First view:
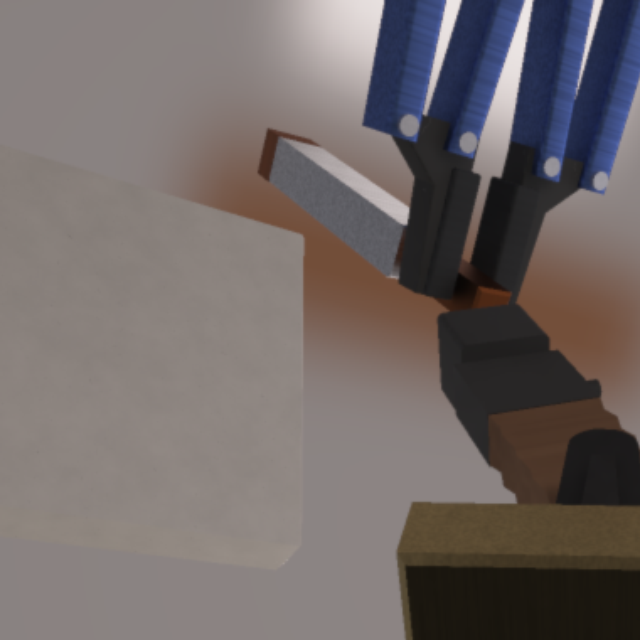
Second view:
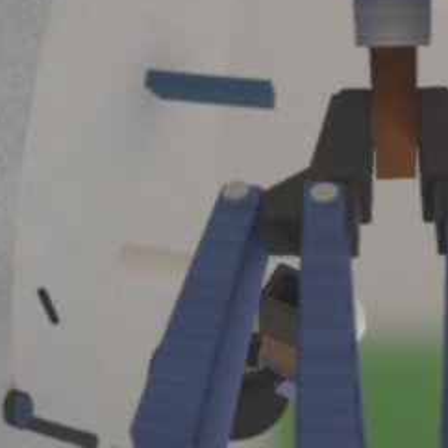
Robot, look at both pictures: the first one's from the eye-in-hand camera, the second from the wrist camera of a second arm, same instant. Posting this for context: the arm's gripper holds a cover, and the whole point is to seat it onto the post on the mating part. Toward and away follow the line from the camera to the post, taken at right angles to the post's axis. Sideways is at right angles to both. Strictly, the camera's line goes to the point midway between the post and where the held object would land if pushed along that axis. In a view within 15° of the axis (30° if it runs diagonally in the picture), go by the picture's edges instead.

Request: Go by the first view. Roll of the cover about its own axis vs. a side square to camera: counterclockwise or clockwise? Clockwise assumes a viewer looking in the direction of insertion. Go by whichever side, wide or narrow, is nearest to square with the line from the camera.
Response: clockwise
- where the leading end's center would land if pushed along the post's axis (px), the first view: (372, 260)
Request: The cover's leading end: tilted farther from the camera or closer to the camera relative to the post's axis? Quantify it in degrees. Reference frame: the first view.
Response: 9.3 deg farther
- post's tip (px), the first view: (491, 309)
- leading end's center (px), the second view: (291, 289)
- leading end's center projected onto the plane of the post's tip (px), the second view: (259, 184)
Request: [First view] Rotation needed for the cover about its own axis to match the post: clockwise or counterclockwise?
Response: clockwise
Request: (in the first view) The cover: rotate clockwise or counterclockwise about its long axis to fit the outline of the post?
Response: clockwise
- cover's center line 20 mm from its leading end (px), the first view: (515, 392)
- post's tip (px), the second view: (396, 167)
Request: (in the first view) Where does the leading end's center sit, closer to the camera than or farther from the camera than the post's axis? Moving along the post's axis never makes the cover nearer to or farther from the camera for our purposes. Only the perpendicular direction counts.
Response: closer
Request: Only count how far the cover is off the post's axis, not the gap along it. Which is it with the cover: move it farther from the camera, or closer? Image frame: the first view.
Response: Move it farther from the camera, 32 mm.
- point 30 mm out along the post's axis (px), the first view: (557, 359)
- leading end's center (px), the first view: (480, 347)
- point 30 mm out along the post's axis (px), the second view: (397, 239)
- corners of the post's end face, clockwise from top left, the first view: (482, 291), (509, 297), (499, 327), (472, 322)
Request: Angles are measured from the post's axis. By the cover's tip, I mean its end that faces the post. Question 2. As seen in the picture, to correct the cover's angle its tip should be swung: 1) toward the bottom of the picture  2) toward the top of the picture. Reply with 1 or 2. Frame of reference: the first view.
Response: 1
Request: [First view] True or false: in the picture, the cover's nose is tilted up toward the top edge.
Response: True
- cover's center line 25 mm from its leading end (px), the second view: (289, 322)
